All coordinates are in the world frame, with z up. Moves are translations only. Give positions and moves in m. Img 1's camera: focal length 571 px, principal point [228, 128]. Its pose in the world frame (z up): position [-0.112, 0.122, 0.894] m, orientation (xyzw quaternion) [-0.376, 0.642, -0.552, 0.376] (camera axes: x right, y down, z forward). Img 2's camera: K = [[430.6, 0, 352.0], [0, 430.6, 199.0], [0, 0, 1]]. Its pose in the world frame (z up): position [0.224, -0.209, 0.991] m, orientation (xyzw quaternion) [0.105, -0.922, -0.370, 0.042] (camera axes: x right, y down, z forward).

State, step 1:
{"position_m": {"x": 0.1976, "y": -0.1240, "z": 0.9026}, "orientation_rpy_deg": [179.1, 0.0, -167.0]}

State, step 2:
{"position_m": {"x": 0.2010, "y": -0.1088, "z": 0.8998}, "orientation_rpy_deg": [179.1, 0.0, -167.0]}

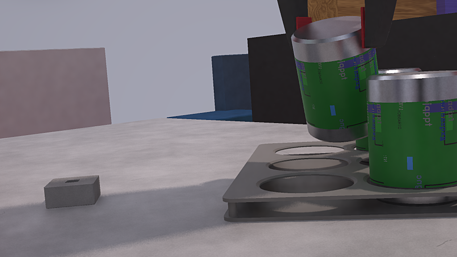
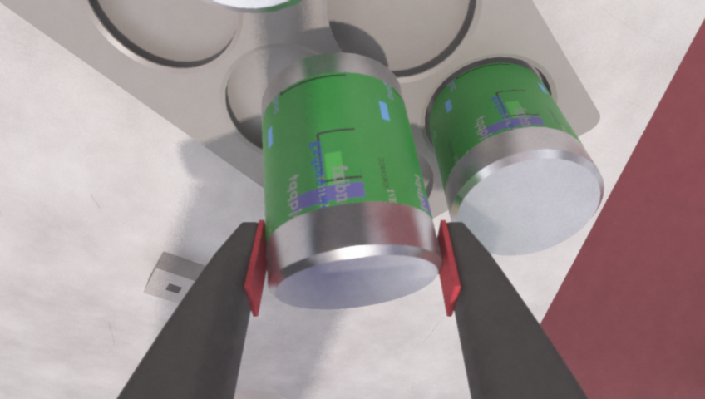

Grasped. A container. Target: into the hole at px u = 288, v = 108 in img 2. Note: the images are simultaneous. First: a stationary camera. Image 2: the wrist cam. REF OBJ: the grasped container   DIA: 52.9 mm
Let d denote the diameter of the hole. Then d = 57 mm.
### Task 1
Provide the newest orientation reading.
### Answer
[179.1, 0.0, -167.0]
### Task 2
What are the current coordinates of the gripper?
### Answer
{"x": 0.2010, "y": -0.1088, "z": 0.8998}
